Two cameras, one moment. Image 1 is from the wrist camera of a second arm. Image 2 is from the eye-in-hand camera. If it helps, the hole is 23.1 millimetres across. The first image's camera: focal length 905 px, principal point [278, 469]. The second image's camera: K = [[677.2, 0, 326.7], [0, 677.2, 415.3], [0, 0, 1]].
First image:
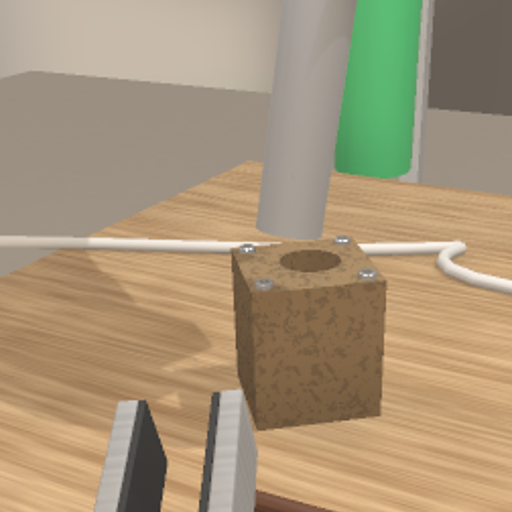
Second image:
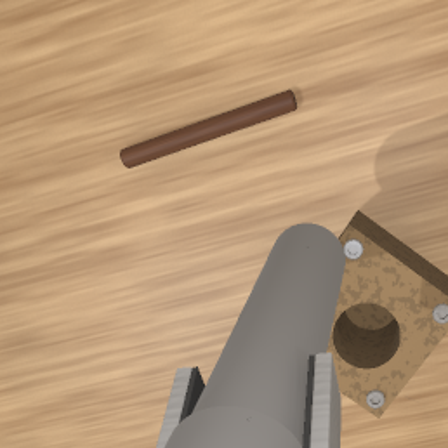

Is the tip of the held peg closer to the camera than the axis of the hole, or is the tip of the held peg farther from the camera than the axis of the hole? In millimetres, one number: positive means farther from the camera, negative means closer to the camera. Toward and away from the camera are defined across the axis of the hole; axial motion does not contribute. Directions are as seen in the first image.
-32.6
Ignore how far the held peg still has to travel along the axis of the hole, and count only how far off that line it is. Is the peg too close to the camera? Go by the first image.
Yes.
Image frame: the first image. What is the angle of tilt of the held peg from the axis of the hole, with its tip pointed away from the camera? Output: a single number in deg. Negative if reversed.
-8
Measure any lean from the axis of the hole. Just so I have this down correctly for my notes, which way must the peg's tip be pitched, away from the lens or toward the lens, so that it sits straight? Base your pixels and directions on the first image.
Away
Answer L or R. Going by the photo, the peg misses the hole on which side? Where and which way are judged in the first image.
L
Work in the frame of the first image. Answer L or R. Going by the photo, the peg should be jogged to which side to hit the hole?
R
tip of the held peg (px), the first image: [288, 231]
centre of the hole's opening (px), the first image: [310, 260]
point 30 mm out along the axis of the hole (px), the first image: [310, 179]
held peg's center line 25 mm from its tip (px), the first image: [299, 152]
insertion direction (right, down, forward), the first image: [0.02, 0.83, 0.55]
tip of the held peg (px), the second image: [308, 259]
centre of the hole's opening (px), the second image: [366, 336]
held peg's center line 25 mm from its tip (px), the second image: [296, 293]
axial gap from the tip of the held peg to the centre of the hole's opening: 22.3 mm
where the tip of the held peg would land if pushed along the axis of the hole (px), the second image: [316, 249]
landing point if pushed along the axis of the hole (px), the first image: [289, 295]
